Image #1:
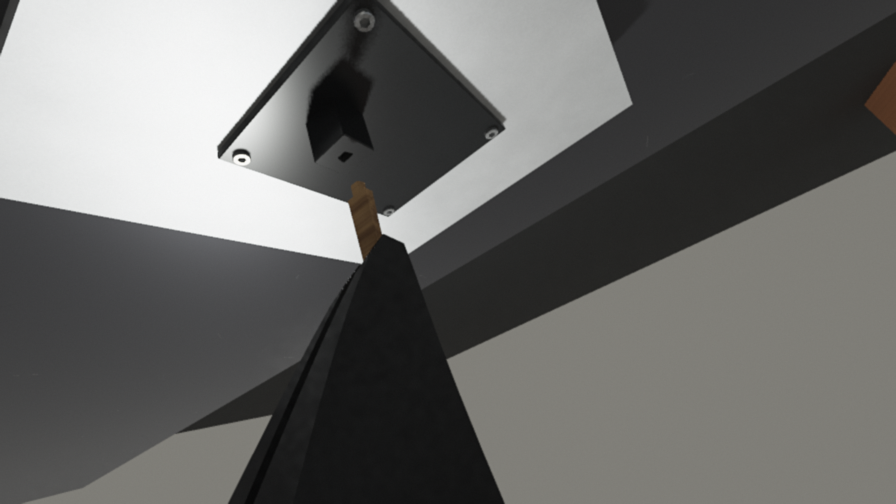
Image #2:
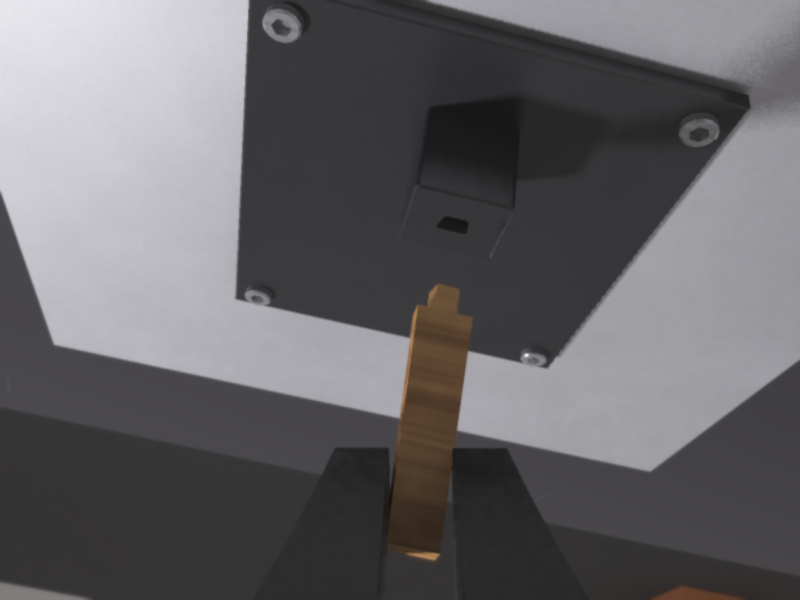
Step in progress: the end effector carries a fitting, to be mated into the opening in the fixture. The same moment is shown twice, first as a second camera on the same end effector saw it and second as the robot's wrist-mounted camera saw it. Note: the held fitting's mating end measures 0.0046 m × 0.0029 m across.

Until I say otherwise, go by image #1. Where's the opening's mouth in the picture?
(344, 156)
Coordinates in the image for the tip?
(357, 184)
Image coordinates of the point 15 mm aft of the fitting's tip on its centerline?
(366, 222)
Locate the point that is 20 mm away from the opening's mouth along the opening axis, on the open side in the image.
(358, 204)
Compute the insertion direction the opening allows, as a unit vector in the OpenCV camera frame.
[-0.32, -0.86, 0.39]
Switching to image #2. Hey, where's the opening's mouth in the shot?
(454, 225)
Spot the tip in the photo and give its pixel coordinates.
(446, 291)
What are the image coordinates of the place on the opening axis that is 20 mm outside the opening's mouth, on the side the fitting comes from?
(440, 333)
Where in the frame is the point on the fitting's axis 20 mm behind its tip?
(430, 408)
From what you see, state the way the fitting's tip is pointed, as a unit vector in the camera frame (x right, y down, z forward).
[0.14, -0.80, 0.58]
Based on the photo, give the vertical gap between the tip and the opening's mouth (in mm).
11.5 mm
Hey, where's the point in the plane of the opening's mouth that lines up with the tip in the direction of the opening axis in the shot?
(453, 231)
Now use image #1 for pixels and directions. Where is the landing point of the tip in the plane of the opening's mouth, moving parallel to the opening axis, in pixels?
(349, 157)
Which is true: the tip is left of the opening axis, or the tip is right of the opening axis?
Right
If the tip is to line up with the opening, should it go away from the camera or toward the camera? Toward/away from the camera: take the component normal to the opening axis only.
Toward
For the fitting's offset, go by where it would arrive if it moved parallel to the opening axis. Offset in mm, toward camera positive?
-1.0 mm
